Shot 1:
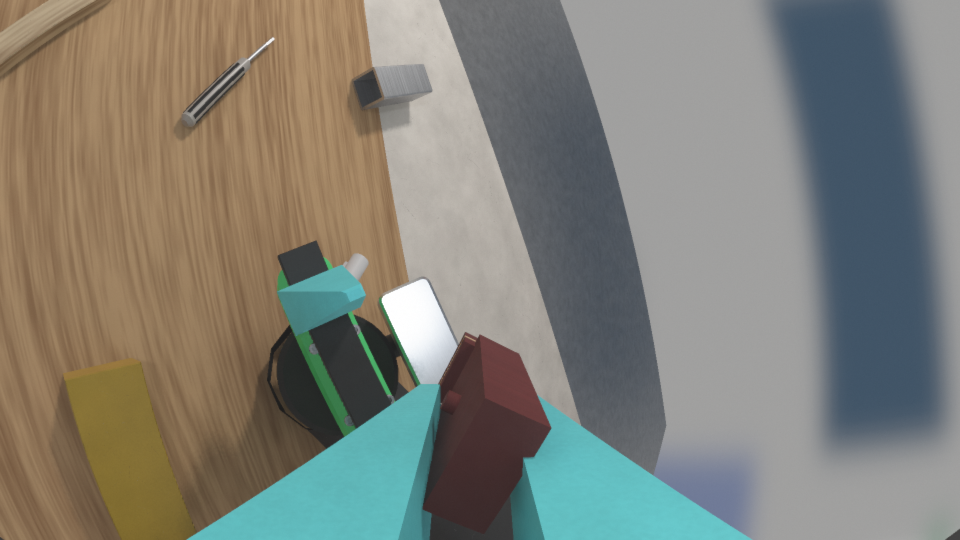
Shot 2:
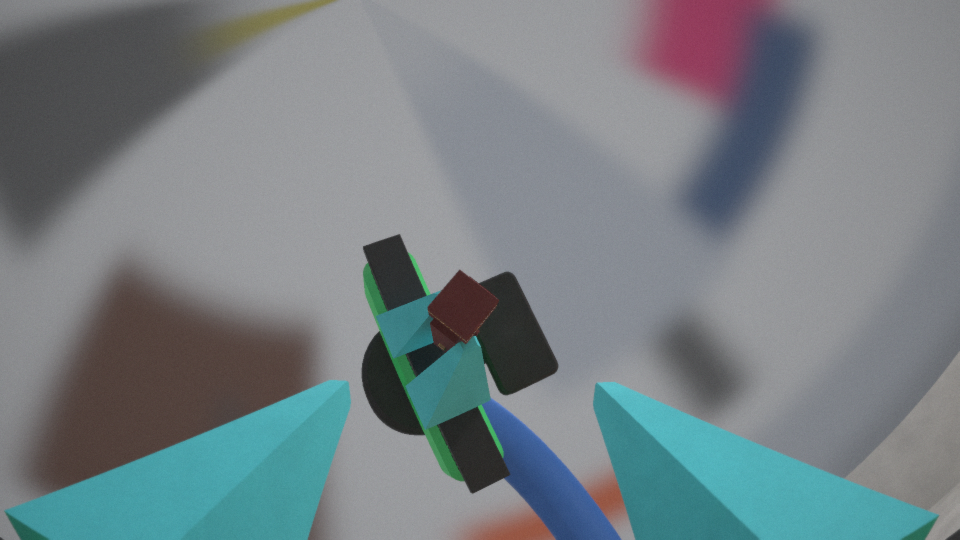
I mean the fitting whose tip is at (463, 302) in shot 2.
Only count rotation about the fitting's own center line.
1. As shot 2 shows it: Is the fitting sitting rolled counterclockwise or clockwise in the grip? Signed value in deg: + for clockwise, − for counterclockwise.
-27
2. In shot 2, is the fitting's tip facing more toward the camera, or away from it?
Toward
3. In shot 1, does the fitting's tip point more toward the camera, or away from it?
Away
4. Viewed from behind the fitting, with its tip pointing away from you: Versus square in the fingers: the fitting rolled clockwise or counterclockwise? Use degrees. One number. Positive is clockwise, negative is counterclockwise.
+27
